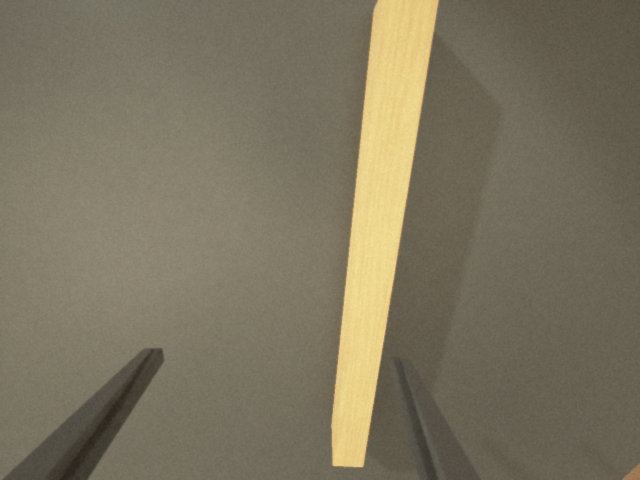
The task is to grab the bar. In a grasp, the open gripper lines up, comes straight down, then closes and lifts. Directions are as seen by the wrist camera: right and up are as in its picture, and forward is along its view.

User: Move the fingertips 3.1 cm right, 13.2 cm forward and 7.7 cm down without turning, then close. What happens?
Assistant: It's held firmly, and lifts cleanly.

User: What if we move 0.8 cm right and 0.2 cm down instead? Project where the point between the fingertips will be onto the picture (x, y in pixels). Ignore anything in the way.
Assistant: (306, 366)

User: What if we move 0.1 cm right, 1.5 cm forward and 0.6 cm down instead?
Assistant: (285, 358)

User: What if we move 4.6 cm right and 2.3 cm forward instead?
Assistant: (414, 334)

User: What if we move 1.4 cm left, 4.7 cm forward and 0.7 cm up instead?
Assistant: (259, 301)
